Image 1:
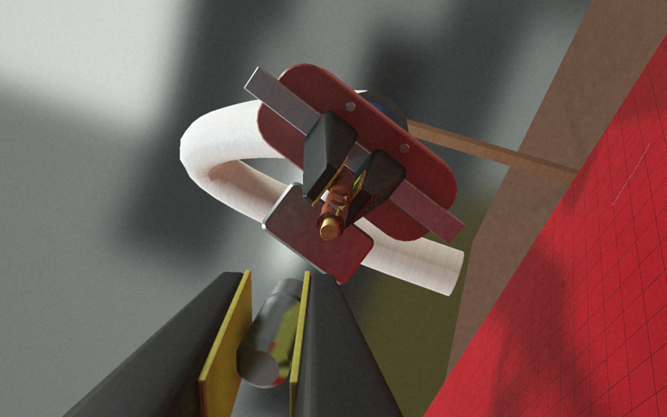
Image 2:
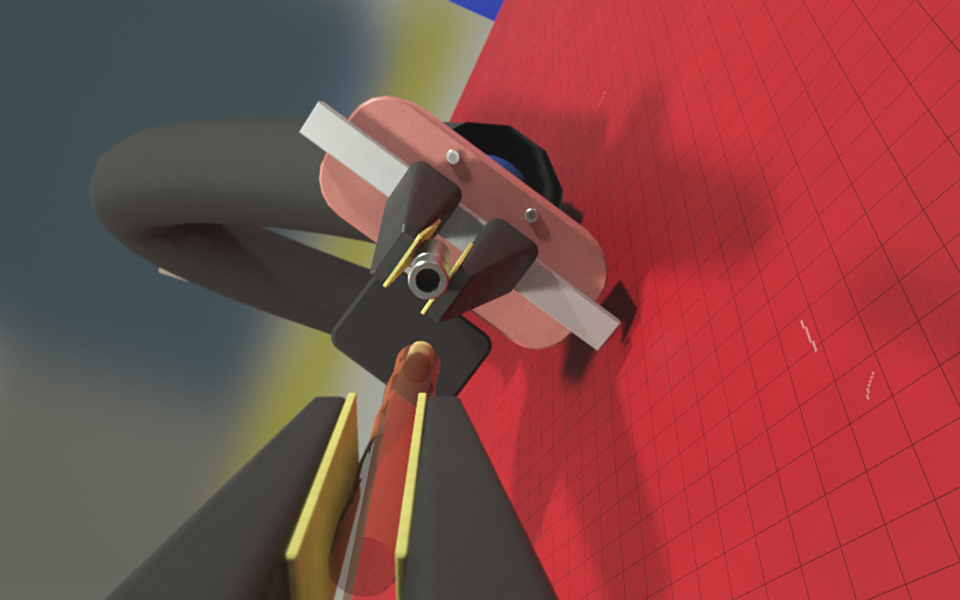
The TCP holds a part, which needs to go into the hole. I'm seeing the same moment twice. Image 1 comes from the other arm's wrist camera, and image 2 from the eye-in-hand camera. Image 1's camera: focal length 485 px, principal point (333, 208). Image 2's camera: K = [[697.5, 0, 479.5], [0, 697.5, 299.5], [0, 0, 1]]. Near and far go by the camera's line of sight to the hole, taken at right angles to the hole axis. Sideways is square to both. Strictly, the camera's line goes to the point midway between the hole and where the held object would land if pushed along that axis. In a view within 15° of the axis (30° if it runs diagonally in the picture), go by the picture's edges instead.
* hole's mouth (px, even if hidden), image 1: (292, 297)
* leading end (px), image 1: (328, 232)
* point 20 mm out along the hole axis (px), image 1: (310, 260)
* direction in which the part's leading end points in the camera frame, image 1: [-0.09, 0.29, -0.95]
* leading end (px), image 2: (421, 352)
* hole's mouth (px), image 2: (428, 280)
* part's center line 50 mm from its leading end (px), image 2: (375, 519)
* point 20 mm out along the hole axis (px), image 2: (423, 309)
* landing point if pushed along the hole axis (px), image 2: (428, 303)
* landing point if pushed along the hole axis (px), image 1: (307, 280)
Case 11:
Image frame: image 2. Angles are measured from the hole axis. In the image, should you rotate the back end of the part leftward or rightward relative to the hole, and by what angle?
Rightward, 3°
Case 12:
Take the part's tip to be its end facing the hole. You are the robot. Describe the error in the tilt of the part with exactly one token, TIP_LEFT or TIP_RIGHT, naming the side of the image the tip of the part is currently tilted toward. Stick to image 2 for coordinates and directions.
TIP_RIGHT
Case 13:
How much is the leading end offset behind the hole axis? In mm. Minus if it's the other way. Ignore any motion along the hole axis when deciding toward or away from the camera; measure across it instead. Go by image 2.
+5
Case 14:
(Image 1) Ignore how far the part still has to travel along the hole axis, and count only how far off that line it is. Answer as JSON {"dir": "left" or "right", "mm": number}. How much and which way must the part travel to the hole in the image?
{"dir": "left", "mm": 1}
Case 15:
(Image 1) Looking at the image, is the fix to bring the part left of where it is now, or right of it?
The fix is to bring it left.
